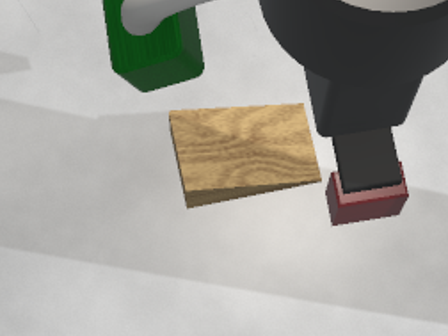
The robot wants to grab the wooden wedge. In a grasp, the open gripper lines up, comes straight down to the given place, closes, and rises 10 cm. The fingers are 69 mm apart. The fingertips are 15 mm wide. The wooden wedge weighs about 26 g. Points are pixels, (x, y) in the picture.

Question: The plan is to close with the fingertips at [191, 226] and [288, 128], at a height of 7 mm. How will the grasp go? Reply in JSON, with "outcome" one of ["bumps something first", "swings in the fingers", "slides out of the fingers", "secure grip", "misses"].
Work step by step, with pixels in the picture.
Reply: Way in: a finger hits the wooden wedge at [279, 118].
Answer: {"outcome": "bumps something first"}
